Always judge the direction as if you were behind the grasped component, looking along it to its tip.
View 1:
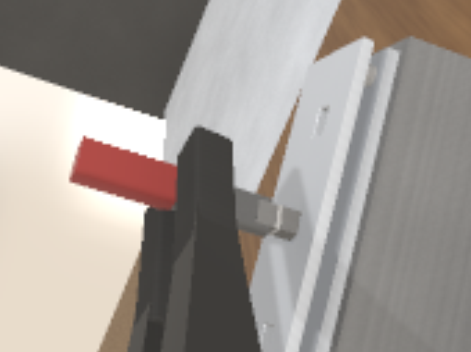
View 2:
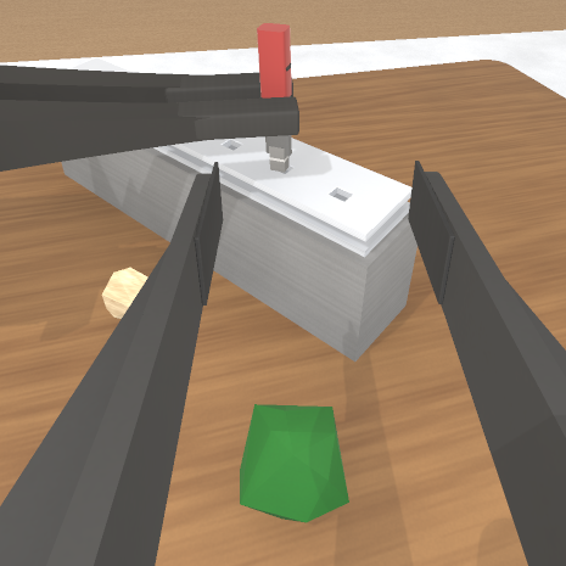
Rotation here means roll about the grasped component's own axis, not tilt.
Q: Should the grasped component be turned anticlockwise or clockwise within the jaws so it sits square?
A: anticlockwise
